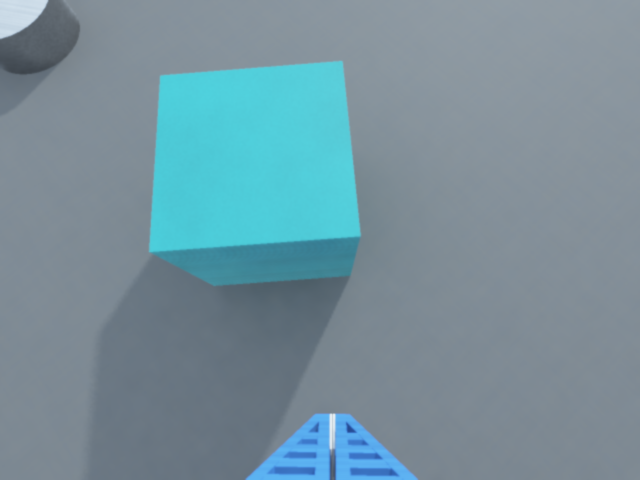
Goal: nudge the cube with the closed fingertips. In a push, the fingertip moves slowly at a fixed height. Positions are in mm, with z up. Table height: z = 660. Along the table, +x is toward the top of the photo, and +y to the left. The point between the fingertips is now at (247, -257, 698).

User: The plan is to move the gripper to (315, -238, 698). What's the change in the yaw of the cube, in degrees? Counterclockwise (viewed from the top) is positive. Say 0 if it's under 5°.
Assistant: 0

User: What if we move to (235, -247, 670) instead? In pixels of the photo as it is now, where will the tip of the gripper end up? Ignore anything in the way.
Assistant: (304, 455)

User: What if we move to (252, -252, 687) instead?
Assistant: (317, 409)

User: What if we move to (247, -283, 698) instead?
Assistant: (420, 434)

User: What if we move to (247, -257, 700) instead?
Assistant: (332, 435)

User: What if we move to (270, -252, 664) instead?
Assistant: (320, 351)

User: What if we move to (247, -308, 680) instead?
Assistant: (485, 423)

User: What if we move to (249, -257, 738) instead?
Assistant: (332, 472)
